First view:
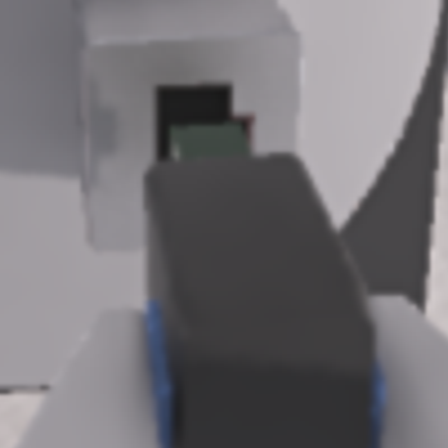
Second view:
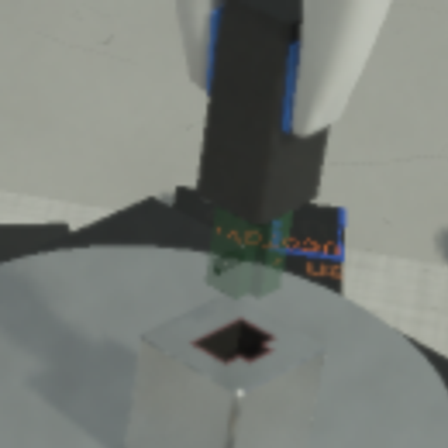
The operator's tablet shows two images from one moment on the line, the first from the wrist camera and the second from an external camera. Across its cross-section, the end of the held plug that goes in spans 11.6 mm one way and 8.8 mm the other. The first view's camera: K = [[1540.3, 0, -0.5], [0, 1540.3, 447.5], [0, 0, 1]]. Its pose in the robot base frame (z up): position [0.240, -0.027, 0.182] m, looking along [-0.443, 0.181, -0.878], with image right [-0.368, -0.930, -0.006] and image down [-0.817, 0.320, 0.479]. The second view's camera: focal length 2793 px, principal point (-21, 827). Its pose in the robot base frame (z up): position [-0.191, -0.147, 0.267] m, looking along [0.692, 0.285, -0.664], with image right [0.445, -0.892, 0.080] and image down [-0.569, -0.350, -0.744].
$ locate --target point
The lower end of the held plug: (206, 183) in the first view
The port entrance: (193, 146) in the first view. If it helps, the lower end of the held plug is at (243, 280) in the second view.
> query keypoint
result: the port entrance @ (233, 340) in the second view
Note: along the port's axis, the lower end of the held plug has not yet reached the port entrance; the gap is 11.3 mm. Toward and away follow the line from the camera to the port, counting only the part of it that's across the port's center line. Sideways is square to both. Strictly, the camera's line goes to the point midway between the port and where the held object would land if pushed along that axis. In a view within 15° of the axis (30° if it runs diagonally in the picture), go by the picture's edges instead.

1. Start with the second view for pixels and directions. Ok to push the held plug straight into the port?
Yes. It's lined up and straight, so guide it straight in.
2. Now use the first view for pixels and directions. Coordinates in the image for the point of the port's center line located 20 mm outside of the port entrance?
(215, 213)
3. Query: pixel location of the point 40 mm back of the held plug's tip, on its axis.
(261, 362)
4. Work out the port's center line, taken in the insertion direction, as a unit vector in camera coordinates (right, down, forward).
[0.01, -0.48, 0.88]
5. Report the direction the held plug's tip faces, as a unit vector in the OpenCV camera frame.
[0.01, -0.48, 0.88]
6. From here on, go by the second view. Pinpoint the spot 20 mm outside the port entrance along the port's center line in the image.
(251, 232)
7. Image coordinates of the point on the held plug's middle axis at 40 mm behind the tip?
(279, 48)
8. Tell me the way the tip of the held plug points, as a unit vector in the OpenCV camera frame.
[-0.07, 0.75, 0.66]
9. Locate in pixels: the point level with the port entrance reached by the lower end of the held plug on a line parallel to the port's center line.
(233, 341)
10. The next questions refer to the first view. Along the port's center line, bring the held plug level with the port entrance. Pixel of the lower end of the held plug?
(193, 147)
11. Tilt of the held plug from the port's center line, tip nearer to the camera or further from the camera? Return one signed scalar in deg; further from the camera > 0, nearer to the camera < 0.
0
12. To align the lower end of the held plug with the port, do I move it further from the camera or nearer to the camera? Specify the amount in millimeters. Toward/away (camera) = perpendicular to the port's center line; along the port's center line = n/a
0 mm
